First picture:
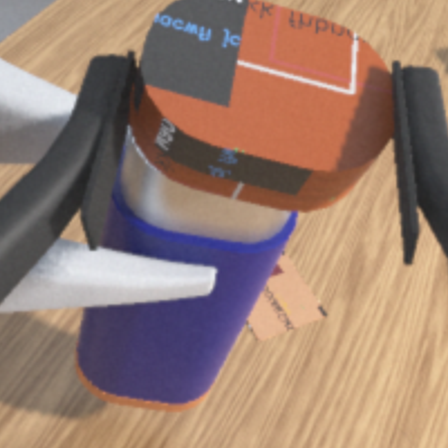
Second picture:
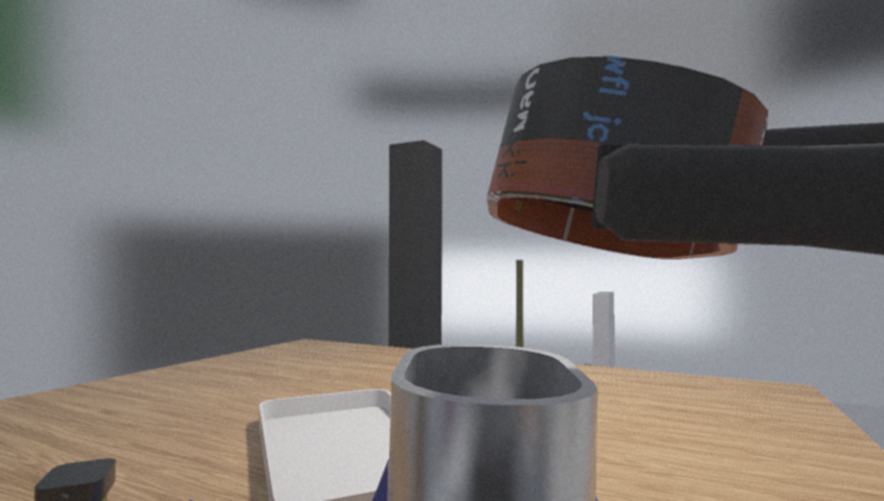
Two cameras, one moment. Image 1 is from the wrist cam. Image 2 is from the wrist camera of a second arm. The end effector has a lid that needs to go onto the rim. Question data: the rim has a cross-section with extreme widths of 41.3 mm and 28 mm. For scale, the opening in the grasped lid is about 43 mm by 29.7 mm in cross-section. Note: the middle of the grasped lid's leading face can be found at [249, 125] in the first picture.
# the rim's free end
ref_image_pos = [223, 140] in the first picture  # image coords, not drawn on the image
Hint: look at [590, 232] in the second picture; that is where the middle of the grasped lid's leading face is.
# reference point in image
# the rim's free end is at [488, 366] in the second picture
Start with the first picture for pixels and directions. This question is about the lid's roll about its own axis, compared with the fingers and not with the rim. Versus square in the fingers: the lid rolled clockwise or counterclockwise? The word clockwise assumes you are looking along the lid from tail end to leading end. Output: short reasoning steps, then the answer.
Across its leading end, its midline runs from [131, 93] to [362, 153]
Square in the fingers, that would run from [129, 99] to [363, 146]
So it's rolled about 4° clockwise
Final answer: Clockwise

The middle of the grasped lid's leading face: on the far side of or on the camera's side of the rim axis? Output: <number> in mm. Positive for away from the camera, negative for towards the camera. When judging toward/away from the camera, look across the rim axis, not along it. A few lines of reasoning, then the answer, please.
The first picture: leading end at [249, 125], rim at [223, 140]
The second picture: leading end at [590, 232], rim at [488, 366]
Let g be the gap along the axis, d the offset away from the first picture's camera, and s the offset to the right in the first picture
s ≈ 3.9 mm
In the first picture it looks 4.5 mm out along the axis: 0.71 g + 0.71 d - 0.01 s = 4.5
In the second picture it looks 15.2 mm across the axis (right is positive): -0.98 d + 0.17 s = 15.2
Solving: g = 21.2 mm, d = -14.8 mm
Final answer: -14.8

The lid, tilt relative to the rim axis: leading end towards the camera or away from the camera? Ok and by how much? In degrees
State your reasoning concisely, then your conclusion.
Leading end at [249, 125]
10 mm back along its center line: [263, 97]
If it were straight, that would be at [263, 87]
The difference has a component of 7.7 px towards the camera
At about 3.58 px/mm, that's 7.7 / 3.58 = 2.2 mm
Its tail end leans asin(2.2 / 10) = 13° that way, so its leading end points away from the camera
Final answer: Away, 13°

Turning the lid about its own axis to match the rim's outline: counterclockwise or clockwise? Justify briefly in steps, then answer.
Across its leading end, its midline runs from [131, 93] to [362, 153]
Matched to the rim, that would run from [129, 100] to [362, 146]
So it's rolled about 4° clockwise
Final answer: Counterclockwise

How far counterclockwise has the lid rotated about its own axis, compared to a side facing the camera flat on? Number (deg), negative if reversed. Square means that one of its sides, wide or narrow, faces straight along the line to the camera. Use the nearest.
15
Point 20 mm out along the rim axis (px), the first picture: [246, 76]
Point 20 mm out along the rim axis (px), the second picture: [492, 237]
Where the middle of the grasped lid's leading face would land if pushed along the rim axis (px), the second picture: [587, 369]
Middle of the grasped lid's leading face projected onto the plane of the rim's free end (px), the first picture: [223, 193]

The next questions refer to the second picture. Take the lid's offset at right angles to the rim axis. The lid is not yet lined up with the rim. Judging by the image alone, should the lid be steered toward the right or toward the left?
Toward the left

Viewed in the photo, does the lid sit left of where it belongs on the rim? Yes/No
No
